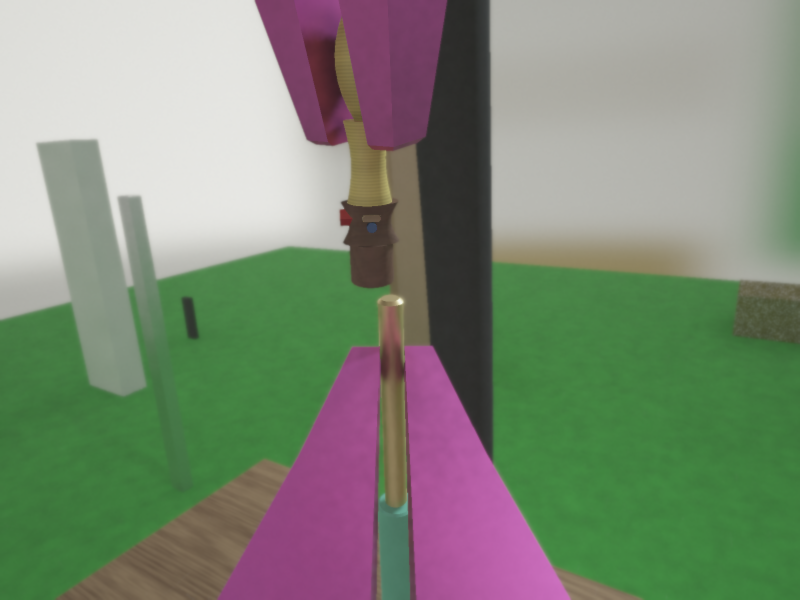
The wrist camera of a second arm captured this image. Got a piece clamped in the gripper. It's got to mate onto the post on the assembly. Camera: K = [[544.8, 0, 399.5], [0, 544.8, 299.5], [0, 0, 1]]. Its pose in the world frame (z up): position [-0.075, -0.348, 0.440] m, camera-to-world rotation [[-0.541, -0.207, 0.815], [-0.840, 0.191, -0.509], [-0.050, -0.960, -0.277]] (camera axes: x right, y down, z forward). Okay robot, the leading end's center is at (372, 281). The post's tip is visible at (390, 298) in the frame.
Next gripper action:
Move the piece 4 mm right and 1 mm towards the camera. Then push it straight on.

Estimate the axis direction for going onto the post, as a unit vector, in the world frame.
[0.11, -0.03, -0.99]

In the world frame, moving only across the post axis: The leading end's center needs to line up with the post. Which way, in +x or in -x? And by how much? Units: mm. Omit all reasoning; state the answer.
-x, 3 mm

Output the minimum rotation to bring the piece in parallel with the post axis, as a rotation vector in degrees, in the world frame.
[0, 0, 0]

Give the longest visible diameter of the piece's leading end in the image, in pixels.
43 px

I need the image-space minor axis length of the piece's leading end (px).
15 px

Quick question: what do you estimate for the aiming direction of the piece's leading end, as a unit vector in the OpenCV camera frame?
[0.02, 0.93, 0.38]

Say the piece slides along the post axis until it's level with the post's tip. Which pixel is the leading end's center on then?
(373, 297)

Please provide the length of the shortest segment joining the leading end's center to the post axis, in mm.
4 mm
